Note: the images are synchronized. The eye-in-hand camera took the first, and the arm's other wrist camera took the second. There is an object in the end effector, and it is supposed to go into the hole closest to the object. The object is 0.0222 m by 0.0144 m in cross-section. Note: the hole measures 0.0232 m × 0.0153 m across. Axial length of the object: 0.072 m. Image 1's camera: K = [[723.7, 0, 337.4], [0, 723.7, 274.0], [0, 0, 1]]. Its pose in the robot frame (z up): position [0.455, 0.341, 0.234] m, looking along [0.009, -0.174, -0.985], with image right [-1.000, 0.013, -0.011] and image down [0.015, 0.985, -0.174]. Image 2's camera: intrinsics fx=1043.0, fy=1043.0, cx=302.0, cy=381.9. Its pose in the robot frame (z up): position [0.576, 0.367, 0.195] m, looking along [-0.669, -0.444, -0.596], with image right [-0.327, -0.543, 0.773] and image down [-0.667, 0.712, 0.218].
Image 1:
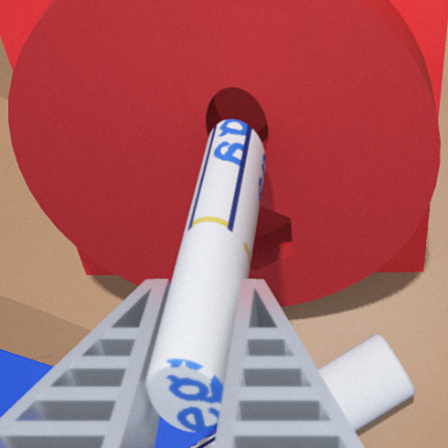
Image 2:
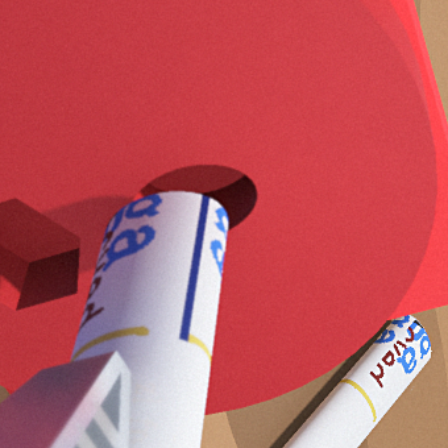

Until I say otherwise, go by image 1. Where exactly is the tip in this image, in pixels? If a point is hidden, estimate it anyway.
[237, 155]
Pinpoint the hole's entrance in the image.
[237, 129]
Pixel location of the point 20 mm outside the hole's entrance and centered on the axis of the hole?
[228, 178]
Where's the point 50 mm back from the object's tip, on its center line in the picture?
[205, 306]
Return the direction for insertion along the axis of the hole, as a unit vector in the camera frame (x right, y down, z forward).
[0.00, -0.70, 0.71]
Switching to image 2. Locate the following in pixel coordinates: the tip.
[166, 226]
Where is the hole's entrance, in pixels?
[194, 204]
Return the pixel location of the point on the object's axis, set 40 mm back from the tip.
[135, 385]
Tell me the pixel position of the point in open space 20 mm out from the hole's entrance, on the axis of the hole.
[185, 276]
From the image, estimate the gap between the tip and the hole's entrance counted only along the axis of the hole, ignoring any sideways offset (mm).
4.6 mm
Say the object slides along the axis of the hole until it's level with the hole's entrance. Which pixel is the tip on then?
[168, 210]
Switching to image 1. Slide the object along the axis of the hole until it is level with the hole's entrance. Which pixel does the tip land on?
[238, 145]
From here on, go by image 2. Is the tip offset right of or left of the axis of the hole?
Left
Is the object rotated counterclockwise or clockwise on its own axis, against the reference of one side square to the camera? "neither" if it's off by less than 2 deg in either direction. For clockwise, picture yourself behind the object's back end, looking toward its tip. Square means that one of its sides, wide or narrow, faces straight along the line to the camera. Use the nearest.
Counterclockwise
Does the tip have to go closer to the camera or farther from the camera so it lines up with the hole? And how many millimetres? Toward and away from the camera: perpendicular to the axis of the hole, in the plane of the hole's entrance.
Closer, 2.2 mm
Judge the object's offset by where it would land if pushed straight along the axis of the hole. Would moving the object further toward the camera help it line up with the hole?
Yes
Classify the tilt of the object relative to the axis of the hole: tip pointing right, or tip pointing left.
Right
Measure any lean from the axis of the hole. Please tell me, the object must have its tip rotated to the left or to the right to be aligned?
To the left.
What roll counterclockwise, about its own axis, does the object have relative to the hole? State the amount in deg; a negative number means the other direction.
-1
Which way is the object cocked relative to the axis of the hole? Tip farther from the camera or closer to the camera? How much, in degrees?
Farther, 1 deg
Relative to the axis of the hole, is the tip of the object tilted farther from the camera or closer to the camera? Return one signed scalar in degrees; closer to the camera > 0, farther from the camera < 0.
-1
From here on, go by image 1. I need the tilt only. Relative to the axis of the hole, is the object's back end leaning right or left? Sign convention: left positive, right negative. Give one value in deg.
1
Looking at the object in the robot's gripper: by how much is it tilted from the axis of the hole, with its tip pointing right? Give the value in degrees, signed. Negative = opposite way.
1
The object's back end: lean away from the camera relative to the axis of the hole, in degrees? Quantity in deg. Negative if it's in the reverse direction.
1
